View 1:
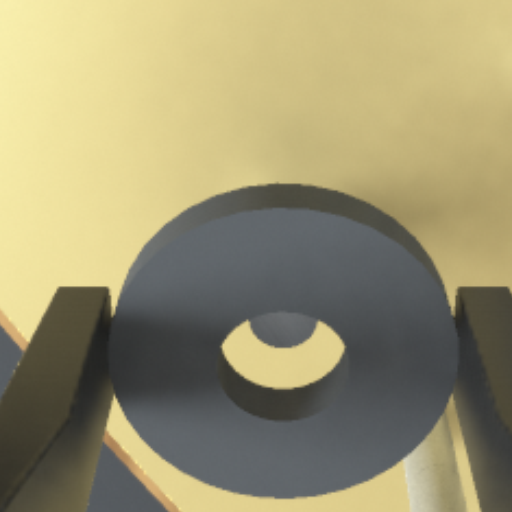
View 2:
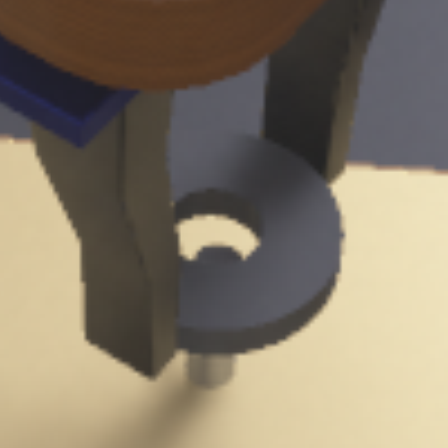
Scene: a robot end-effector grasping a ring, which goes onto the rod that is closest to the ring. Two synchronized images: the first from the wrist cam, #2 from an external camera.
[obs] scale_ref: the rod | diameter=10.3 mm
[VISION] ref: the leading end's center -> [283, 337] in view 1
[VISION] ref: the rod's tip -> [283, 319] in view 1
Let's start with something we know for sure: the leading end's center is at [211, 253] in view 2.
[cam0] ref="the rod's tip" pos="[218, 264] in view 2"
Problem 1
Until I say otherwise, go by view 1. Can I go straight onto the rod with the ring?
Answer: Yes. It's lined up and straight, so slide it straight on.
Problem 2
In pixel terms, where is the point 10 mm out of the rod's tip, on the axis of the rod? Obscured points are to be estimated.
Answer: [282, 357]
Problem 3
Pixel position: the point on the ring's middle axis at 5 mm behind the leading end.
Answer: [283, 356]
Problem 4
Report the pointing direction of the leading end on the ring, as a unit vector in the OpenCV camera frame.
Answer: [0.00, -0.47, 0.88]
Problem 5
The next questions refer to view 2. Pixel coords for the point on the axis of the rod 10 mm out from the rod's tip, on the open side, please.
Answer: [221, 231]
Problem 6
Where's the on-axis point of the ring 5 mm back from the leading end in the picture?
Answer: [213, 236]
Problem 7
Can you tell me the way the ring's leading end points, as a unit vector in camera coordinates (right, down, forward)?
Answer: [-0.04, 0.68, 0.73]
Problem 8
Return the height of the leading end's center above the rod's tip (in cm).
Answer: 0.21
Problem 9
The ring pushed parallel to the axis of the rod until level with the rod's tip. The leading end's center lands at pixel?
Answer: [211, 260]
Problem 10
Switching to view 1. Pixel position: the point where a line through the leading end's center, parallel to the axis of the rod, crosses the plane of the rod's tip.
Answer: [283, 329]
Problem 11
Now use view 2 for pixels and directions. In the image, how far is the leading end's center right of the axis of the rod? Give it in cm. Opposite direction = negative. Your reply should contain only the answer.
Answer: -0.15
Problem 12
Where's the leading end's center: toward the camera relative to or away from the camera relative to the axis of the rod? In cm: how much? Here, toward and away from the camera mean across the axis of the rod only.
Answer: 0.09 cm away
